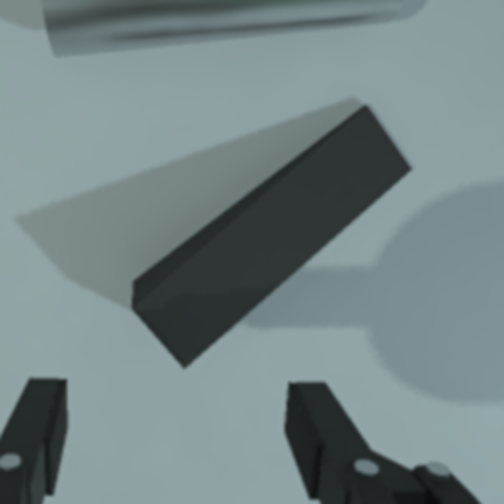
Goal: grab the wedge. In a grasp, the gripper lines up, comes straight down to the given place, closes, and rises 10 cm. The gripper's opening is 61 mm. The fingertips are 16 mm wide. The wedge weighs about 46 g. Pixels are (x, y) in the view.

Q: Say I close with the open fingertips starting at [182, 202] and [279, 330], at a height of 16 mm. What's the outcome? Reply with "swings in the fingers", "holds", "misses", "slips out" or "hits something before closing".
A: holds
